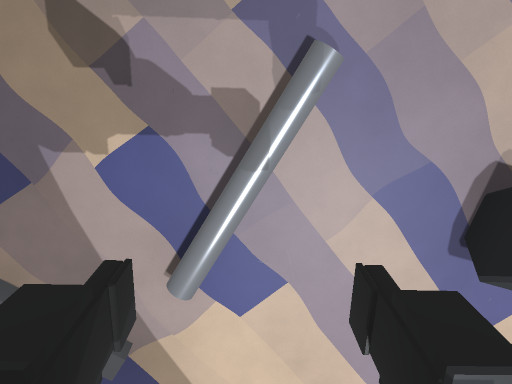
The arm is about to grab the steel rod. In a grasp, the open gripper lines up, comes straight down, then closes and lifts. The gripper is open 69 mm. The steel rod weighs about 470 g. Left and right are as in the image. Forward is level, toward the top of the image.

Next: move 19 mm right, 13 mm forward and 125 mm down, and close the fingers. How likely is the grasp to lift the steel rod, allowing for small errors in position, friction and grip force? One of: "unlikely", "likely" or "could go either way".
could go either way

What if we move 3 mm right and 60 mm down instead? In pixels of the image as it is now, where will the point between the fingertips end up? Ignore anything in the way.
[251, 221]

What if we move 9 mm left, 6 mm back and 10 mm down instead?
[219, 290]

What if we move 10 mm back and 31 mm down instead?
[245, 271]

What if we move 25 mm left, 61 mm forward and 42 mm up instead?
[74, 97]

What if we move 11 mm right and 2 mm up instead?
[278, 294]

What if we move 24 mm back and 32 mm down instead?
[245, 300]

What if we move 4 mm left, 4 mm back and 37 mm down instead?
[235, 250]
